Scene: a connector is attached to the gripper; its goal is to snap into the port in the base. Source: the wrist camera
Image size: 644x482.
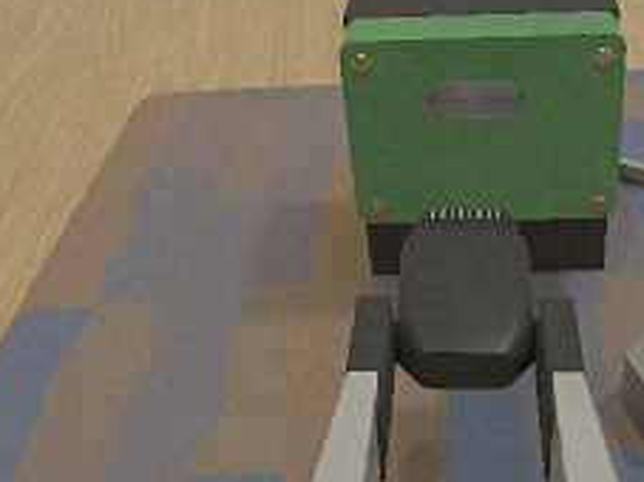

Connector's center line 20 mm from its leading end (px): [465, 284]

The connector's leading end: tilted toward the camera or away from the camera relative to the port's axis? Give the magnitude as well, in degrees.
Away, 1 degree
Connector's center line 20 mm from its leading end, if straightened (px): [465, 285]
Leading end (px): [465, 228]
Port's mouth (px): [476, 99]
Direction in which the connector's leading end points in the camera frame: [0.00, -0.50, 0.87]

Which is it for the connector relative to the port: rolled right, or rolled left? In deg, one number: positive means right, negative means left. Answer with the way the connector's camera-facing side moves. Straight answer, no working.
2
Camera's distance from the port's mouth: 22.2 cm
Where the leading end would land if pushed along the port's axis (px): [465, 147]
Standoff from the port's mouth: 35.3 mm

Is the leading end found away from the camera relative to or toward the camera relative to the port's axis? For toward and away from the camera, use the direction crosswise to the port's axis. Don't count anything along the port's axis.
Away

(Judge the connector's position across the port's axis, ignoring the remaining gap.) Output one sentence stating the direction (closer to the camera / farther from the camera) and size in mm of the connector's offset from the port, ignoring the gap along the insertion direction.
The connector is 13.9 mm farther from the camera.
